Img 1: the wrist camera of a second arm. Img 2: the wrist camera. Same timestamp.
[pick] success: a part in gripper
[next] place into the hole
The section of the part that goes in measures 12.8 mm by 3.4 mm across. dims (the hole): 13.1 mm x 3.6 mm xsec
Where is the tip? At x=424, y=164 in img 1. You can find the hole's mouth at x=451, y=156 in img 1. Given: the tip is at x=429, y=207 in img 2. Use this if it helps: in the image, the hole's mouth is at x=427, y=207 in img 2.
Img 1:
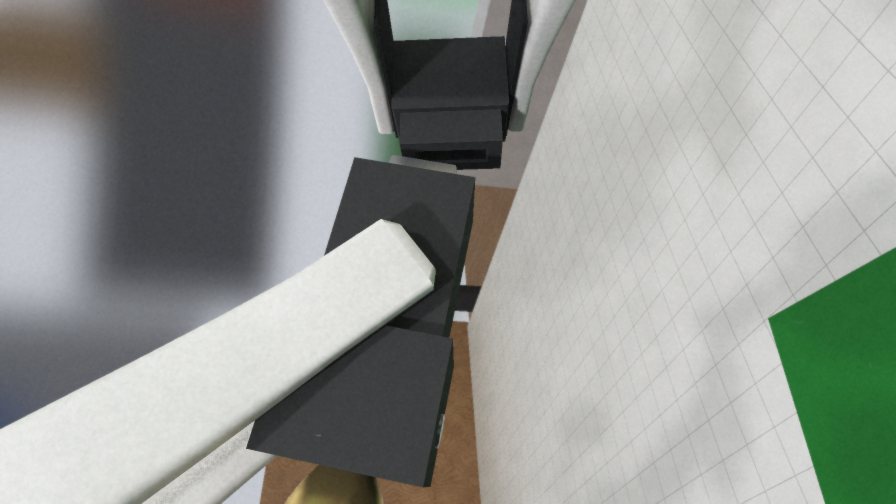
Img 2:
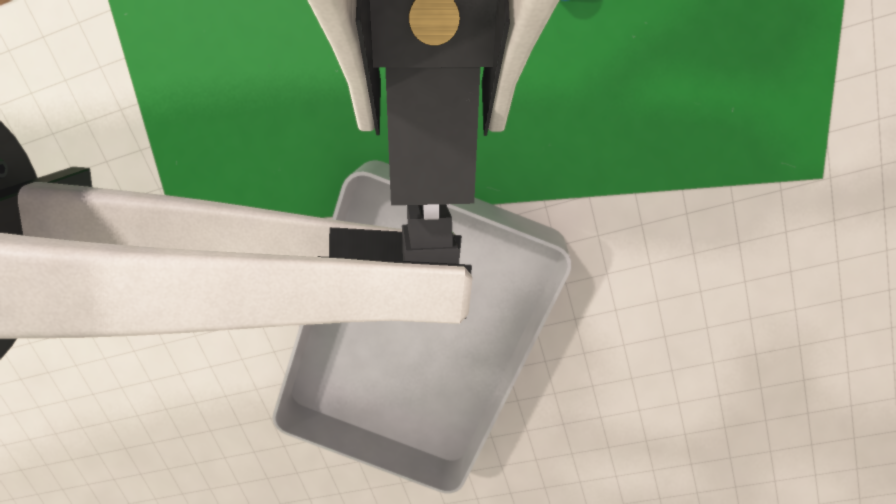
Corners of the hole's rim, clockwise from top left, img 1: x=417, y=152, x=486, y=150, x=485, y=160, x=418, y=163
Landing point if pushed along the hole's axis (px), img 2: x=430, y=213
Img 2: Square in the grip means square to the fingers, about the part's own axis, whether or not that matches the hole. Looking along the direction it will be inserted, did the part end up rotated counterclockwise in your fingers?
Yes
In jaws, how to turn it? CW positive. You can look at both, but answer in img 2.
+3°
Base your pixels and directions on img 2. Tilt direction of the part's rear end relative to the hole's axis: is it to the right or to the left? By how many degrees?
Right, 1 deg
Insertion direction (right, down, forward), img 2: [0.01, 0.94, 0.33]
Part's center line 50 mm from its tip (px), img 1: x=357, y=430
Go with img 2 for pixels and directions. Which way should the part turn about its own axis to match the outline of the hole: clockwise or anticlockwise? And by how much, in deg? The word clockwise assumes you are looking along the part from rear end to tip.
Anticlockwise, 1 deg
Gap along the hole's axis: 1.4 mm
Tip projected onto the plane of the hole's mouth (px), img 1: x=424, y=158
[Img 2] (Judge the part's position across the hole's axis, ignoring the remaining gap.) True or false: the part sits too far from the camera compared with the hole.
False
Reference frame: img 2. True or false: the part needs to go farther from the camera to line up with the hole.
True
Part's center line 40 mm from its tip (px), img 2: x=429, y=27
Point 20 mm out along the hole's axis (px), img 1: x=453, y=251
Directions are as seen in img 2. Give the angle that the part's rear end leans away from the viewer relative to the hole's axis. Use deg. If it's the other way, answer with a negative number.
-12
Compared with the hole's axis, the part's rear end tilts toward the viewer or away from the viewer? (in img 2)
Toward
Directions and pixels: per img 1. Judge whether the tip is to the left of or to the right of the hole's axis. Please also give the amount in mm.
Left, 5.3 mm
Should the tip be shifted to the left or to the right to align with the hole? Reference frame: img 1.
Right
